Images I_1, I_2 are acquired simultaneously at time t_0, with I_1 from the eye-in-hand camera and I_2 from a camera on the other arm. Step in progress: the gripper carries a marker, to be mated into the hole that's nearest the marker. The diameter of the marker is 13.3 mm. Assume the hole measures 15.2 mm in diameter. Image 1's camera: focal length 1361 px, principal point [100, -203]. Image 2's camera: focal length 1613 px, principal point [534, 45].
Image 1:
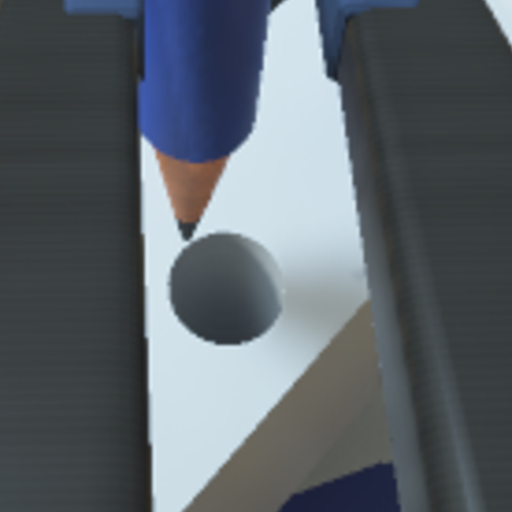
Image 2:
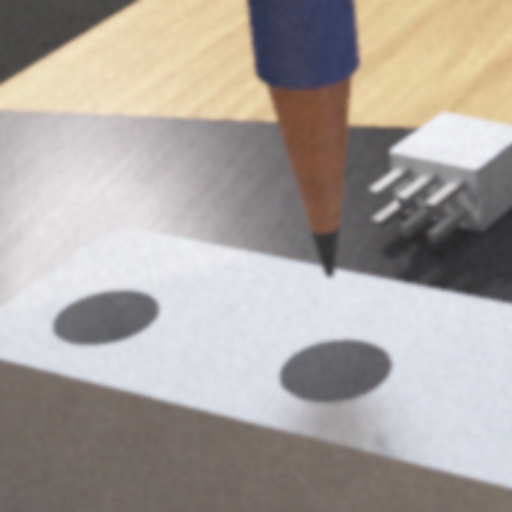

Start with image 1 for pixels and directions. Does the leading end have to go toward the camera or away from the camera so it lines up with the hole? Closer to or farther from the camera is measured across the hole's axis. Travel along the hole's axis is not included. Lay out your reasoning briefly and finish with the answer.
Image 1: leading end at [186, 236], hole at [226, 287]
Image 2: leading end at [329, 275], hole at [335, 369]
Let g be the gap along the axis, d the offset away from image 1's camera, and s the offset to the right in image 1
s ≈ -5.1 mm
In image 1 it looks 5.6 mm out along the axis: 0.4 g + 0.91 d + 0.03 s = 5.6
In image 2 it looks 12.6 mm out along the axis: 0.84 g + 0.06 d - 0.54 s = 12.6
Solving: g = 11.6 mm, d = 1.2 mm
Answer: toward
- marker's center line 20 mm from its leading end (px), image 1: [191, 156]
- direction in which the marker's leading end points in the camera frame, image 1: [0.02, 0.69, 0.73]
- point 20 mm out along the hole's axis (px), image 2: [321, 238]
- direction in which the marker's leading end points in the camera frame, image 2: [0.04, 0.91, 0.41]
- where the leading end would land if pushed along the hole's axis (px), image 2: [338, 348]
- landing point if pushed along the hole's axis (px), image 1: [187, 276]
